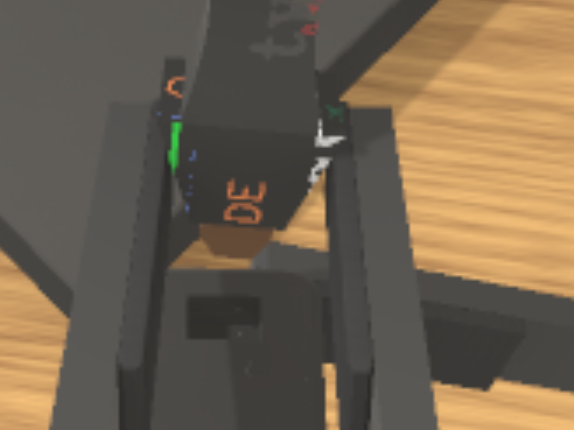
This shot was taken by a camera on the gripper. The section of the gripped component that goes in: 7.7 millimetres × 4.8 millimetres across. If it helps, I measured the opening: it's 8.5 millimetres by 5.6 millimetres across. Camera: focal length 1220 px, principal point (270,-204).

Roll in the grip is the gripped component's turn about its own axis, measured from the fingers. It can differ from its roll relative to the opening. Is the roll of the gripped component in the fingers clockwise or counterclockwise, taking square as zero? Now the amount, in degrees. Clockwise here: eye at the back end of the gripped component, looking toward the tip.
1° counterclockwise
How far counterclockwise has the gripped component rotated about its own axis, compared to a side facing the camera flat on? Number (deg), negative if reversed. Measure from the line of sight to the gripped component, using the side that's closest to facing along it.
+4
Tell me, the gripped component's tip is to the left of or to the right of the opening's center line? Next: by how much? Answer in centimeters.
0.10 cm right
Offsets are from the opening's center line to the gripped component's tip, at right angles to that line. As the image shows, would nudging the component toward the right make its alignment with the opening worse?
Yes
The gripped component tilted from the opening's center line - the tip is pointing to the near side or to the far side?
near side
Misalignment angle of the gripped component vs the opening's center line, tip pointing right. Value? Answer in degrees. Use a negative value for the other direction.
-5
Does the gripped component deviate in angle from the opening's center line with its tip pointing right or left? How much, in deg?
5° left
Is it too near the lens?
No
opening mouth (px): (222,317)
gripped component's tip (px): (232,251)
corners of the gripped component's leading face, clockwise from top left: (214,242), (250,245), (250,259), (213,256)
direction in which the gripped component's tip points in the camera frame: [-0.11, 0.96, 0.26]
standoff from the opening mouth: 1.05 cm
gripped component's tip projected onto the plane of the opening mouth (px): (232,311)
